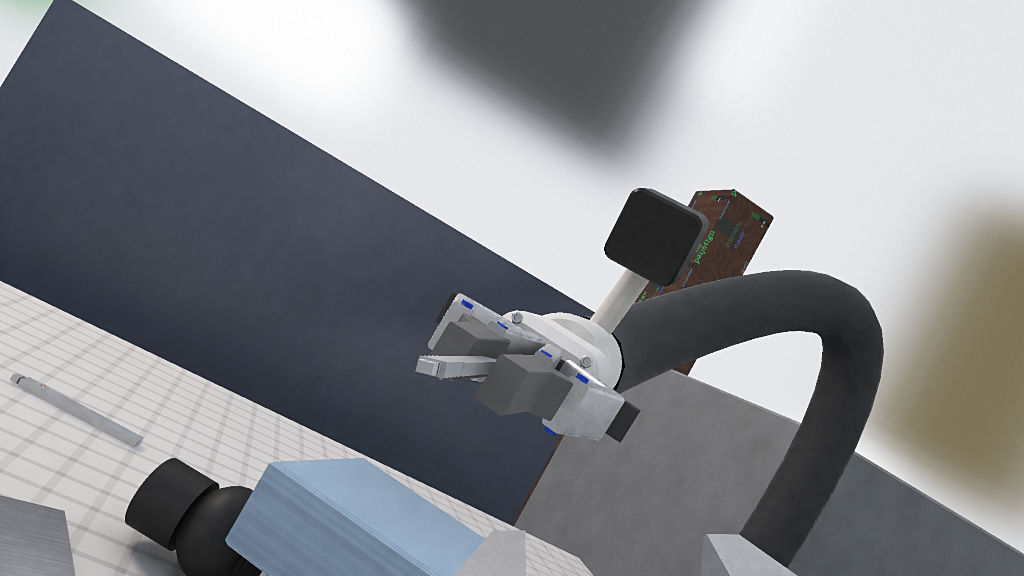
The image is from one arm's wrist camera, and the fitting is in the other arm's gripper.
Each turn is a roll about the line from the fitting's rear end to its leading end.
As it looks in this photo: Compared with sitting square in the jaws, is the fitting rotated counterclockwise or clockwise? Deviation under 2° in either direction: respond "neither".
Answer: counterclockwise

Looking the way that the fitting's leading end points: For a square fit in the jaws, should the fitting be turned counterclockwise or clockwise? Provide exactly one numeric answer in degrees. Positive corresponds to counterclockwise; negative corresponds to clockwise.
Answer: 19
